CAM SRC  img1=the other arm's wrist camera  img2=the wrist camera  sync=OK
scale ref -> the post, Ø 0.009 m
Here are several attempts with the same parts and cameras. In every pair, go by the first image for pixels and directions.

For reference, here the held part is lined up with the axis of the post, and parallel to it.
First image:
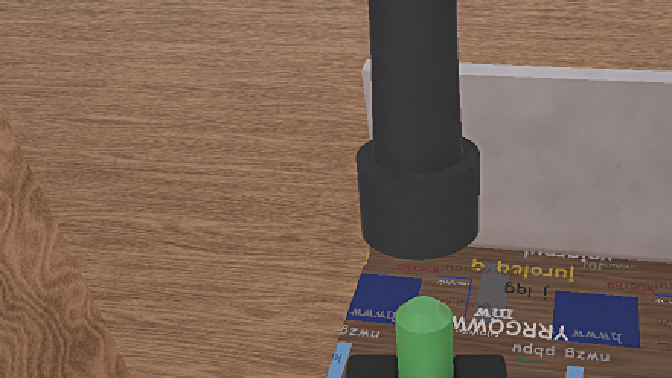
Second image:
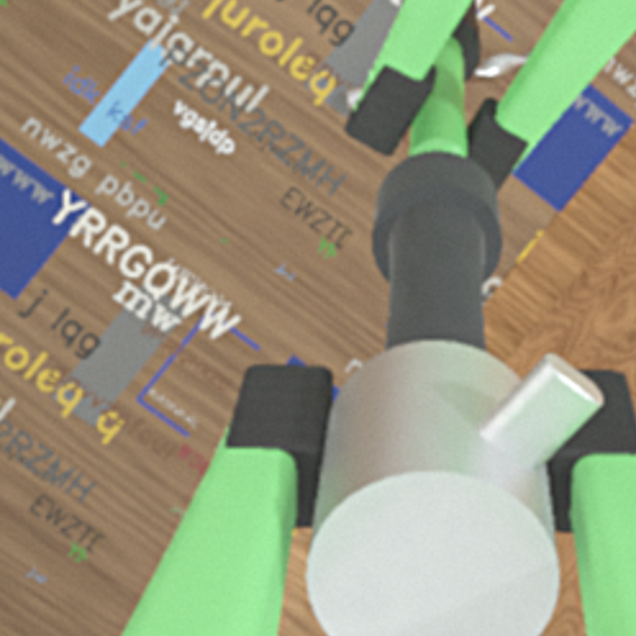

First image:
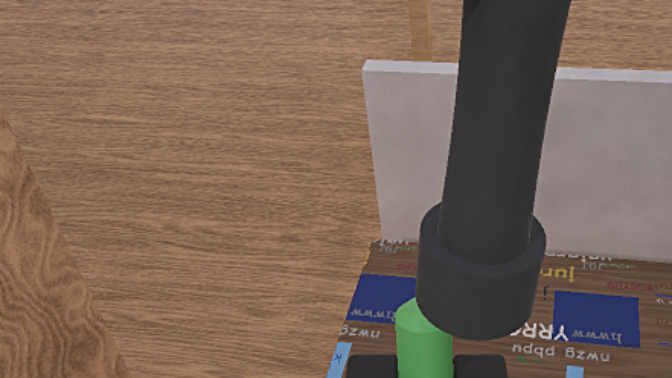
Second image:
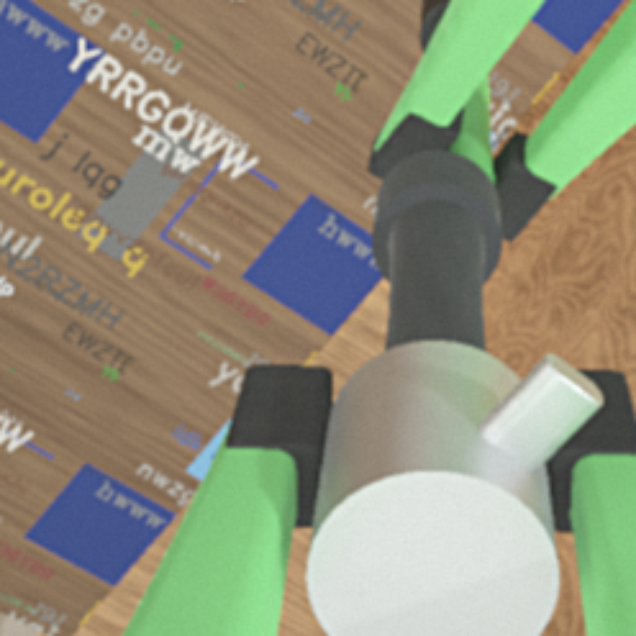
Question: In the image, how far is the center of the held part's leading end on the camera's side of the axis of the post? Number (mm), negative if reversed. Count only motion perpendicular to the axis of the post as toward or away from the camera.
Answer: 5.2
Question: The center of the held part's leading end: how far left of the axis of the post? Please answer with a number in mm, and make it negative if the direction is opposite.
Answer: -7.7
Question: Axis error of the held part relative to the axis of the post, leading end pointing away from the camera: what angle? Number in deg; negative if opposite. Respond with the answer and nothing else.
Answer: 10
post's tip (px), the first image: (423, 305)
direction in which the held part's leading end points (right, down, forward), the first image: [-0.06, 0.78, 0.62]
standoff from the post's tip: 5.0 mm

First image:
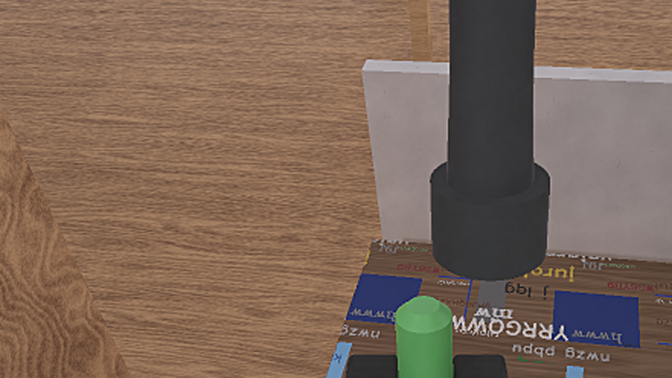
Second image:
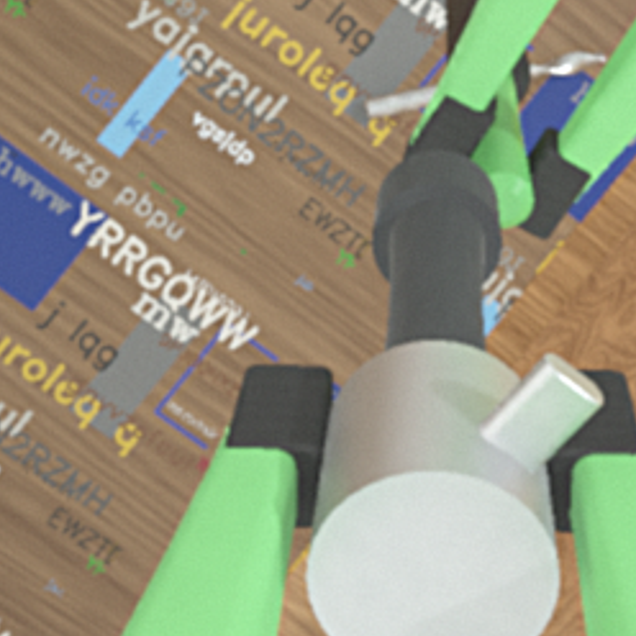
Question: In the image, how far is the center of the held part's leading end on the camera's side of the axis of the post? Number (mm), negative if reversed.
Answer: -2.0
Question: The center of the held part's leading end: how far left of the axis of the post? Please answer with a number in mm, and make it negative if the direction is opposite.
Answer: -10.2
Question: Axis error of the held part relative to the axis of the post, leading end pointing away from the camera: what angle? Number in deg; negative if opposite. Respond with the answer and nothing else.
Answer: 0
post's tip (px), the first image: (423, 305)
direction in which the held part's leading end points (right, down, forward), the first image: [0.03, 0.88, 0.47]
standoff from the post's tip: 8.6 mm

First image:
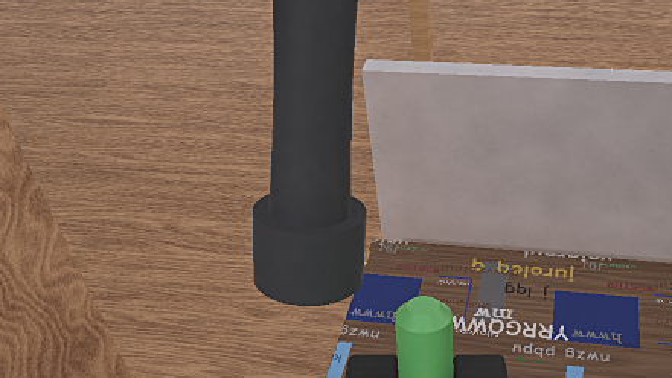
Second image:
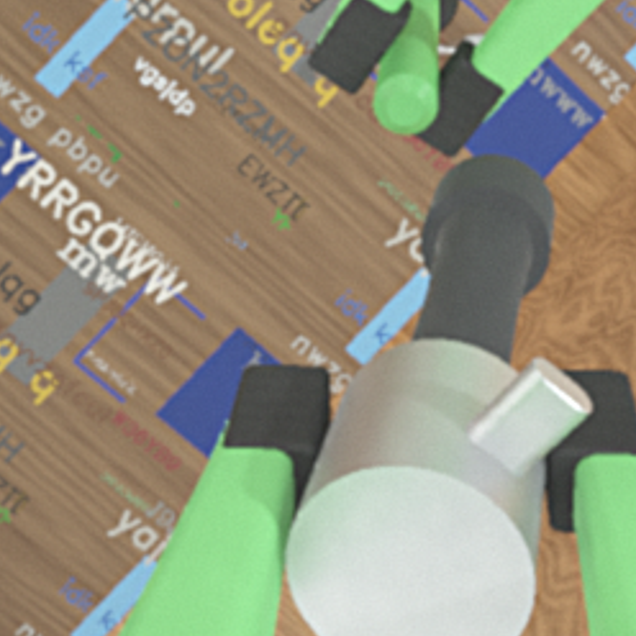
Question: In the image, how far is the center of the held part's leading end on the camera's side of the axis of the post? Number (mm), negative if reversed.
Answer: -7.0
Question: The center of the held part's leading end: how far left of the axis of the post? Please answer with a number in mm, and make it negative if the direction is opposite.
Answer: 17.6
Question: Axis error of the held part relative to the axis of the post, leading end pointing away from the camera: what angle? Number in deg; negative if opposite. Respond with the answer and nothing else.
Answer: -3
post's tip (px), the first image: (423, 305)
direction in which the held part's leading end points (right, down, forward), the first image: [-0.08, 0.91, 0.41]
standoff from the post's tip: 2.1 mm

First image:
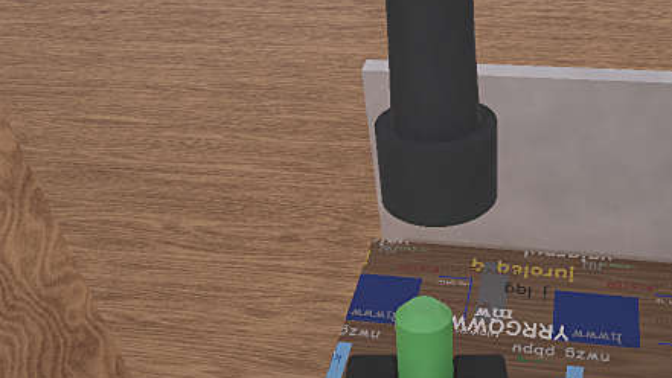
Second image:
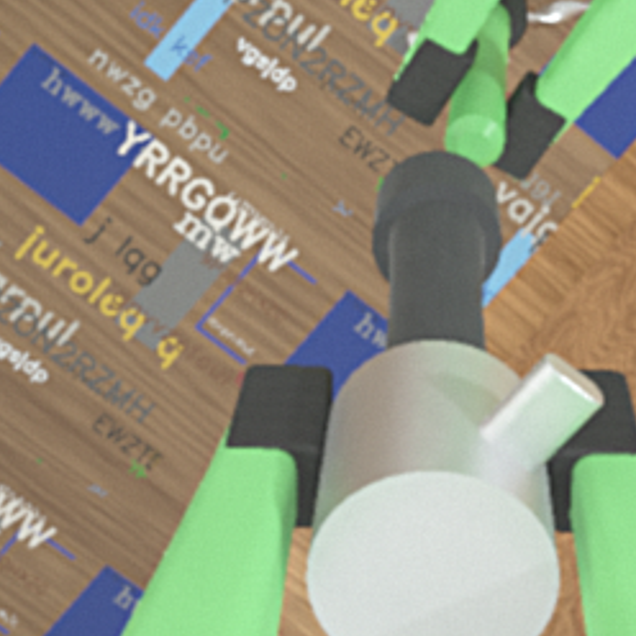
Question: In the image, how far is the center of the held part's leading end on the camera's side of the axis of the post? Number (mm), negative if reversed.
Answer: -3.7
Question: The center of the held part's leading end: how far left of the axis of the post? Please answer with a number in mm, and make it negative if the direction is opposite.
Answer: -2.9
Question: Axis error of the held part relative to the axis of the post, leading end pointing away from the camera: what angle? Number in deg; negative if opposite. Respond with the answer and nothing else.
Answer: 5
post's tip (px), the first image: (423, 305)
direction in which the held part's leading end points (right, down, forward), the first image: [0.05, 0.84, 0.54]
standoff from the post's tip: 17.1 mm

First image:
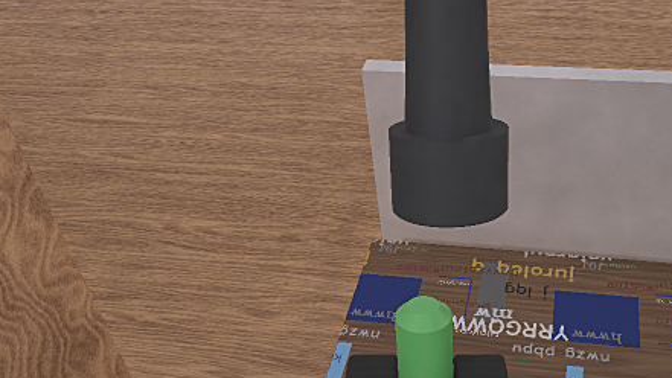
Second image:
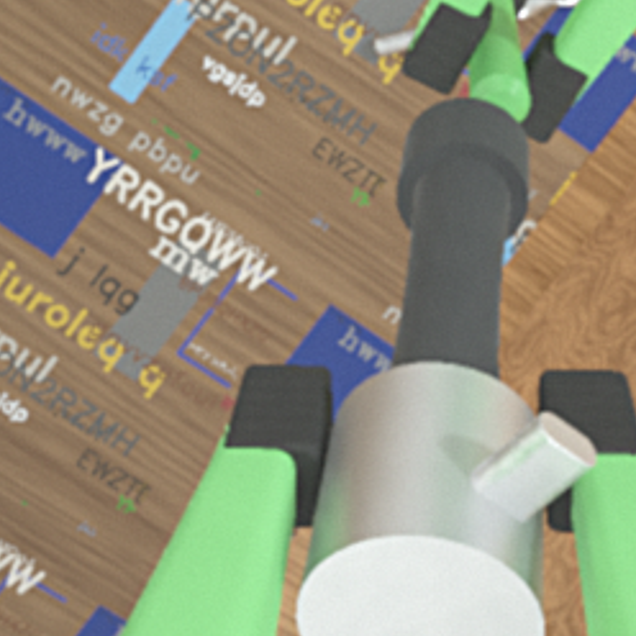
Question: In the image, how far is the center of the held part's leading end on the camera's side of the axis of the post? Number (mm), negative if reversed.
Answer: -2.9
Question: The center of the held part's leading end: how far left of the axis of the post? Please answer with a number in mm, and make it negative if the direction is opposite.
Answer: -4.4
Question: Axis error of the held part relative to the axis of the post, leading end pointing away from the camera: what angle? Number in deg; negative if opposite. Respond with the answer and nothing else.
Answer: -9
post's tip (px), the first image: (423, 305)
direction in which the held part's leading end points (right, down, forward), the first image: [0.03, 0.94, 0.33]
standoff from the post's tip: 15.5 mm
